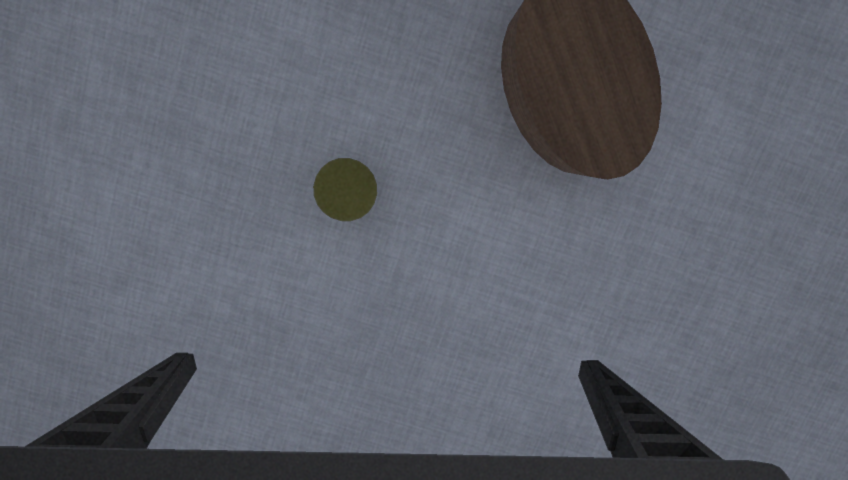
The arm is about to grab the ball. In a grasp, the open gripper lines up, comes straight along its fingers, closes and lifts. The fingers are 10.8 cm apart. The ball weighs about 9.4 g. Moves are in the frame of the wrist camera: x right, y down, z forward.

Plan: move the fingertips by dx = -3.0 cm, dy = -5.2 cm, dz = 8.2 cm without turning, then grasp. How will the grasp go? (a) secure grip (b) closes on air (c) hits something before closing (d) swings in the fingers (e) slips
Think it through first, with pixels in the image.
Open fingertips: (217, 201) and (454, 205)
Their height above the table: 3.4 cm
Way in: clear.
Between the pads: nothing. They close 0.3 cm short of it.
Answer: b

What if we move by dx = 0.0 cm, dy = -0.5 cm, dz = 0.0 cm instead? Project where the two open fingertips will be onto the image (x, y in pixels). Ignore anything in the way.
(195, 344) and (579, 351)

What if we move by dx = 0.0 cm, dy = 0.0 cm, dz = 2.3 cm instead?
(229, 342) and (556, 348)
